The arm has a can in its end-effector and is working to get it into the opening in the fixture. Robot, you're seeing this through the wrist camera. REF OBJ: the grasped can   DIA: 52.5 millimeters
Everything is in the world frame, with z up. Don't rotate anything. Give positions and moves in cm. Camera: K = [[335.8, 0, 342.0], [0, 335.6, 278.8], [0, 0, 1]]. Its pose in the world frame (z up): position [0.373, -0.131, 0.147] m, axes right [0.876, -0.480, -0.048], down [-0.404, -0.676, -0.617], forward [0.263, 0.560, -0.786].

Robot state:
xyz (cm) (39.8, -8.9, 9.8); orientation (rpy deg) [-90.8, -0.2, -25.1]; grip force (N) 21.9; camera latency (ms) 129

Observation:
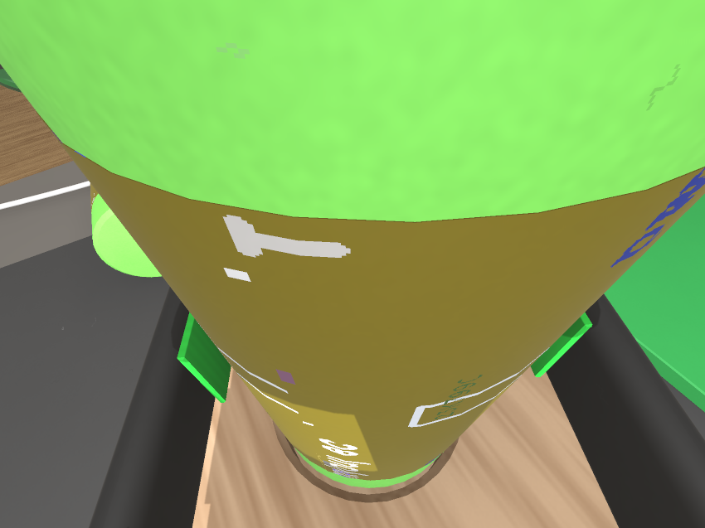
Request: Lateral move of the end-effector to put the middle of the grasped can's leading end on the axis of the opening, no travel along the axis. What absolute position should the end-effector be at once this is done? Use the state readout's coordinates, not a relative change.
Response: (39.8, -8.9, 9.8)
